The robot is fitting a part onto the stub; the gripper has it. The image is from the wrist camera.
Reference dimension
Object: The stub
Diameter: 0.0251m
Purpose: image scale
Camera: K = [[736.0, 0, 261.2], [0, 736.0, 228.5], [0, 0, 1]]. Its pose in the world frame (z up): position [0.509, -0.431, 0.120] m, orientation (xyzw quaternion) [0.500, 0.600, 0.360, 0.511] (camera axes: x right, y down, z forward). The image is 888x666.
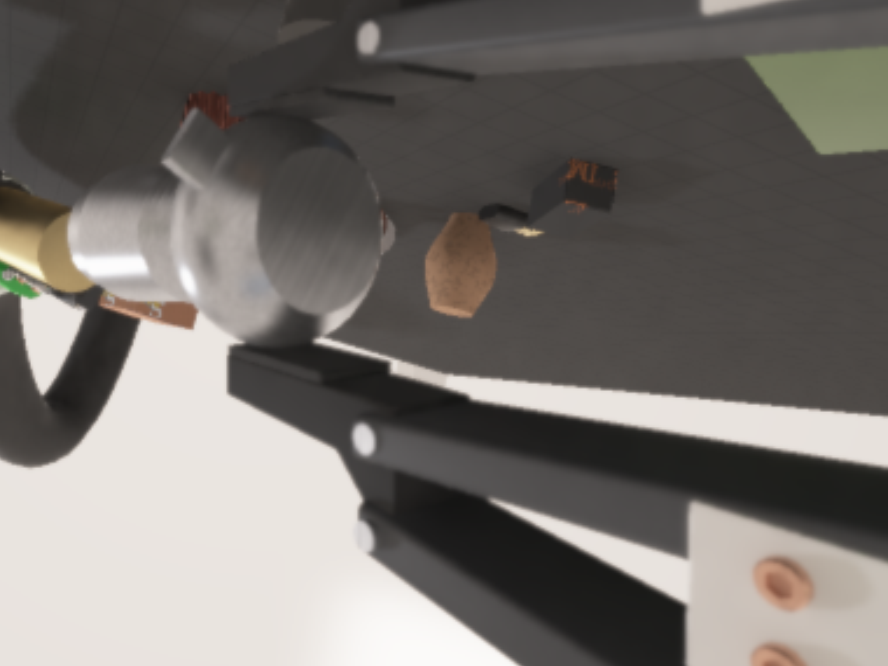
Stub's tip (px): [76, 252]
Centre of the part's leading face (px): [121, 233]
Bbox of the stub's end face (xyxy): [37, 211, 113, 291]
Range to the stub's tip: 23.2 cm
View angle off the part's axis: 26 degrees
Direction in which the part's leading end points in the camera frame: [-0.60, 0.01, 0.80]
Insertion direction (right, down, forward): [-0.64, -0.16, 0.75]
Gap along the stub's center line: 22.2 mm
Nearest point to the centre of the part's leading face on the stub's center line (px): [112, 266]
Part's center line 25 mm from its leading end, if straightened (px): [169, 249]
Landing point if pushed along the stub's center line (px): [85, 220]
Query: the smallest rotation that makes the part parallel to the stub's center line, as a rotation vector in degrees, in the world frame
[5, 6, -7]
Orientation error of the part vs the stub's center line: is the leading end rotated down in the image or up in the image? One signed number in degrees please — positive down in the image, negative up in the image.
8
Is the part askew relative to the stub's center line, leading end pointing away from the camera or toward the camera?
Away
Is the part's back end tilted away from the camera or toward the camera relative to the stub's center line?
Toward
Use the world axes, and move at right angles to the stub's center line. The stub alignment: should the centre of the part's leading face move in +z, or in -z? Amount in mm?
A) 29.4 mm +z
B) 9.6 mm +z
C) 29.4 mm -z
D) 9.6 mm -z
B
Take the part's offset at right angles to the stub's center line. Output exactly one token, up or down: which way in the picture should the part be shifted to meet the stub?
down
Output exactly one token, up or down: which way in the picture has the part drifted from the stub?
up
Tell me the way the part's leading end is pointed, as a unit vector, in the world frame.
[0.77, -0.64, -0.01]
